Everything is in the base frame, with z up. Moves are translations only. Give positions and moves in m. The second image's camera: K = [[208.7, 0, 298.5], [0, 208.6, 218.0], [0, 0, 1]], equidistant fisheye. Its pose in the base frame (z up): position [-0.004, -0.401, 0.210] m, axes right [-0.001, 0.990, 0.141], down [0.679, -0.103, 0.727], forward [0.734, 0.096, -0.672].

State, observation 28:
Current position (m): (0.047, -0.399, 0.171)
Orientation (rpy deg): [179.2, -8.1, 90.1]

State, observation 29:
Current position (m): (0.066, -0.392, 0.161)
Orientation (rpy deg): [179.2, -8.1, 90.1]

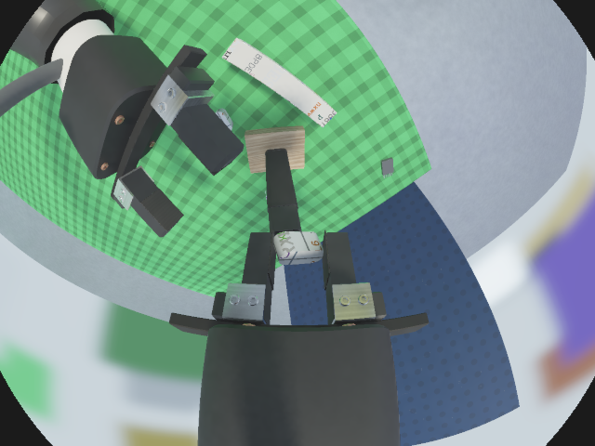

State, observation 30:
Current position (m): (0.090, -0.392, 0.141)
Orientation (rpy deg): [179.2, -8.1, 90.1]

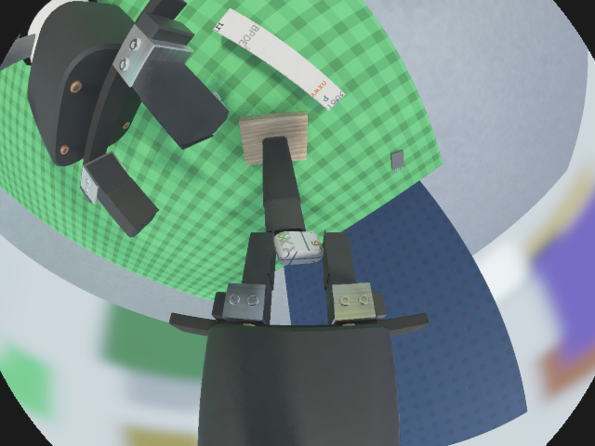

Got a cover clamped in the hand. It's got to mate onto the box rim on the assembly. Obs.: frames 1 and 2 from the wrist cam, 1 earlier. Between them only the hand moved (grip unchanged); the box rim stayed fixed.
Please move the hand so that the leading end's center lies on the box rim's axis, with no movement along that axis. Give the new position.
(0.090, -0.397, 0.141)

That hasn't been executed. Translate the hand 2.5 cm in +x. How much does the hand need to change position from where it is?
(0.025, 0.000, 0.000)

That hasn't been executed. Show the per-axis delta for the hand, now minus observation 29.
(0.024, 0.000, -0.020)
